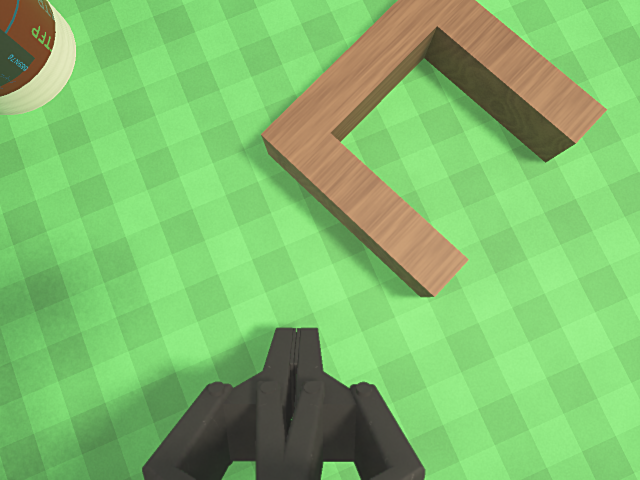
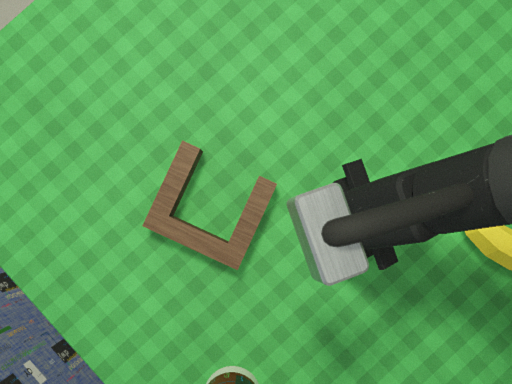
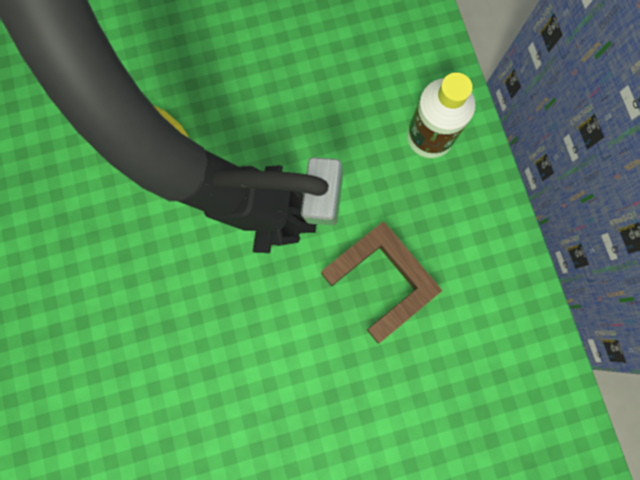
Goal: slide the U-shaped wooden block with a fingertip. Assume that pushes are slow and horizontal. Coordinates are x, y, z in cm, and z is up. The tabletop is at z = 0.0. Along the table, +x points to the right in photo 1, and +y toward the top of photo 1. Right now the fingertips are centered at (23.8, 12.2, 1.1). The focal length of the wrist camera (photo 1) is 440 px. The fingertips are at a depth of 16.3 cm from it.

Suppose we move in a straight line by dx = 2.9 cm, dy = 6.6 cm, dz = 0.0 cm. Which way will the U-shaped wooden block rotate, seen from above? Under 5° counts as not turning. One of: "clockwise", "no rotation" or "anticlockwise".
no rotation

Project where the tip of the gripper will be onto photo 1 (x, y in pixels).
(373, 180)

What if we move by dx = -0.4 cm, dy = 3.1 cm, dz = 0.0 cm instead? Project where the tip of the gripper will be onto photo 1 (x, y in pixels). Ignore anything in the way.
(286, 271)

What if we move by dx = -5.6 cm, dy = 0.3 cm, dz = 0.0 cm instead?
(148, 346)
